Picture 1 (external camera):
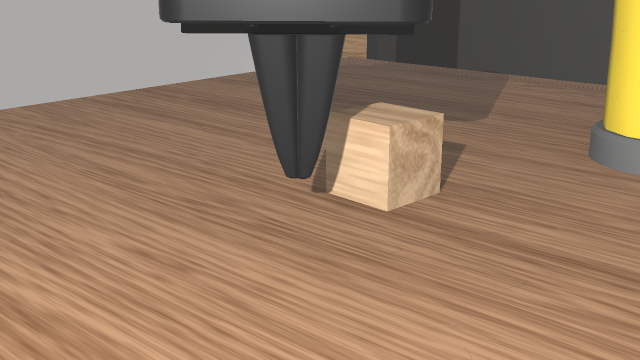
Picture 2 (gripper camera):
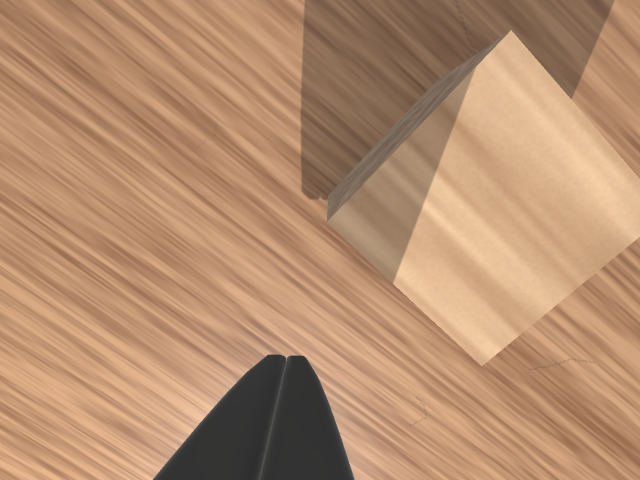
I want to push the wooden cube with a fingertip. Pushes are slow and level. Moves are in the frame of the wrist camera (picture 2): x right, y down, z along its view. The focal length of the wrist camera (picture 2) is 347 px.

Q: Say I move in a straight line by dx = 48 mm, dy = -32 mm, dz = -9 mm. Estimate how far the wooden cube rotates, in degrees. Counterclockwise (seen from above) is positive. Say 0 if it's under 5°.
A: 40

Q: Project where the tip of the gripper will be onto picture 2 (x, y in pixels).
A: (472, 254)
